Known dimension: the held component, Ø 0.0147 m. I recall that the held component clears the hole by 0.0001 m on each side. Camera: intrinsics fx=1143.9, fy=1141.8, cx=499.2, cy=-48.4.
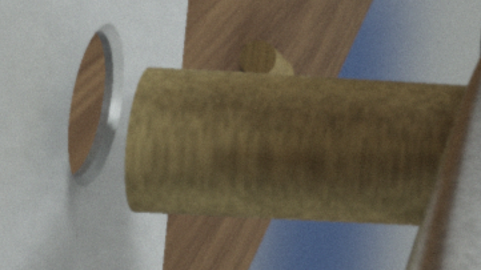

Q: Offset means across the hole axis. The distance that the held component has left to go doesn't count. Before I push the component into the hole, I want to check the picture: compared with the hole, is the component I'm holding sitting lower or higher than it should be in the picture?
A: lower

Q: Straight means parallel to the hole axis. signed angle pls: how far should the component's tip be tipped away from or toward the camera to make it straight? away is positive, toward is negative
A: +3°

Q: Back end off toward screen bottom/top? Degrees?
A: Toward screen top, 3°

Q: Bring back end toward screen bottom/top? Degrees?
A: Toward screen bottom, 3°
